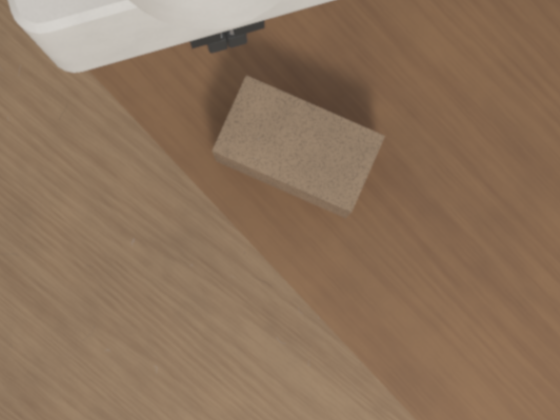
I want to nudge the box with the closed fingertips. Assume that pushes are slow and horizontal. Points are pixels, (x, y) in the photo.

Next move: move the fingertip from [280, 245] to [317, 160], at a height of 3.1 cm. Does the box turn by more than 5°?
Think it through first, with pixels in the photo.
In the photo, it goes mostly up.
The center of mass is at [297, 149]. Projected to the push's height, it's at [298, 145].
The push's line passes right of the center of mass.
Pushing up, right of the center of mass, turns it counterclockwise.
Answer: Yes.
